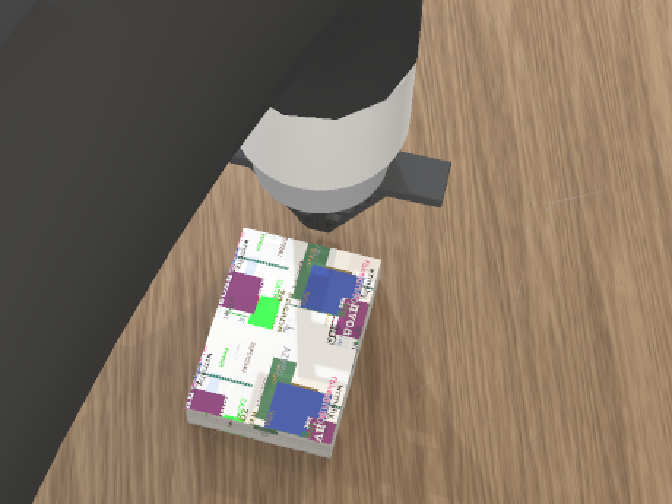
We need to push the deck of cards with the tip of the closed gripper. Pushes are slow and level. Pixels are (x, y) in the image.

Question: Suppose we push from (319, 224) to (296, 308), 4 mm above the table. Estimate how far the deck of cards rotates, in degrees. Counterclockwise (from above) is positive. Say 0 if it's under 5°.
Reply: 0
